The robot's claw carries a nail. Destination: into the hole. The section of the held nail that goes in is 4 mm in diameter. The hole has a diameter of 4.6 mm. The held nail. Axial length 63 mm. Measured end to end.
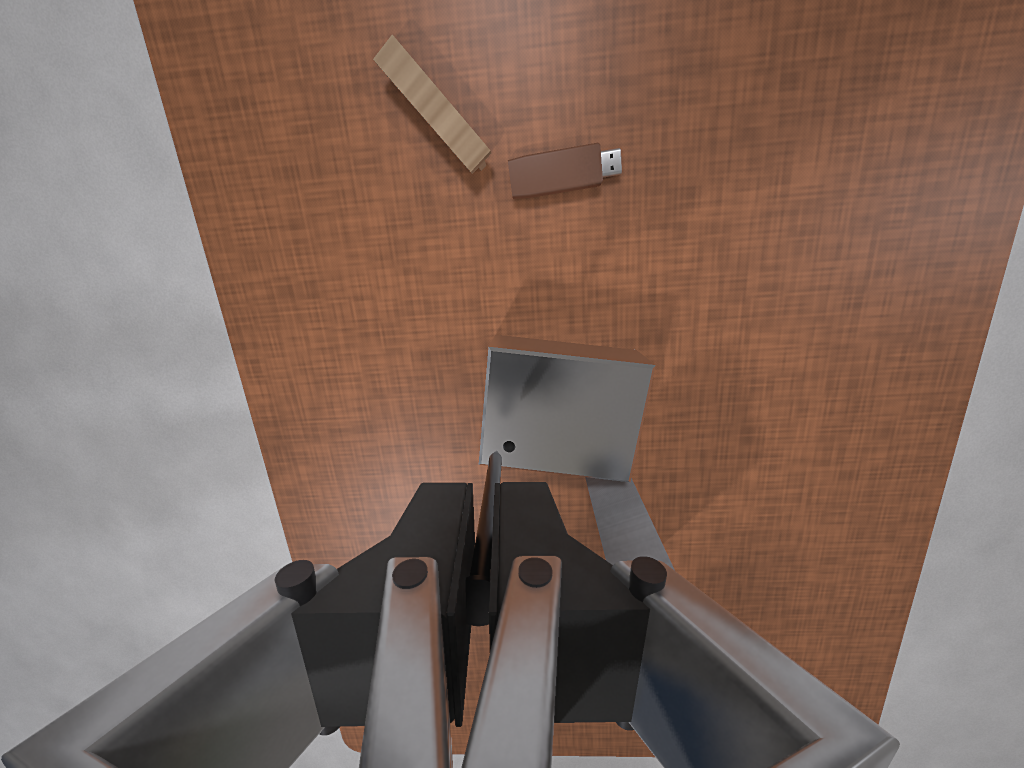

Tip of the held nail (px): x=496, y=451

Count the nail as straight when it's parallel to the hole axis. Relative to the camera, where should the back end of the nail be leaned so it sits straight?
Away from the camera

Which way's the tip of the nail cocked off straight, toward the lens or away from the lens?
Away
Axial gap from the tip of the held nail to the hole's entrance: 15 mm
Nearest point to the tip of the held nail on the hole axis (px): x=506, y=467
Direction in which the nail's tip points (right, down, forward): [0.01, -0.22, 0.98]
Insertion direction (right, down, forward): [0.05, -0.29, 0.96]
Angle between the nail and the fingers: 8°
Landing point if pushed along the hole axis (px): x=500, y=432
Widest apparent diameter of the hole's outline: 13 px
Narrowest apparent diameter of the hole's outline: 11 px
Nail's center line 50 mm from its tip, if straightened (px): x=473, y=566

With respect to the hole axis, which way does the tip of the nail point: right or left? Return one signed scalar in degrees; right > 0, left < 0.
-2

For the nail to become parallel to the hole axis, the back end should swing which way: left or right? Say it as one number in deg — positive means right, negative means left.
-2
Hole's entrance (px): x=509, y=446

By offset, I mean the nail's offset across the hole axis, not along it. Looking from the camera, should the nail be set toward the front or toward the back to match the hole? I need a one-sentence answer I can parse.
It should be set toward the back.

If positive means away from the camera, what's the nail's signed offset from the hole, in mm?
-5 mm

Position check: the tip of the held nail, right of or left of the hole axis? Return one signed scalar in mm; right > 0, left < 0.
-4
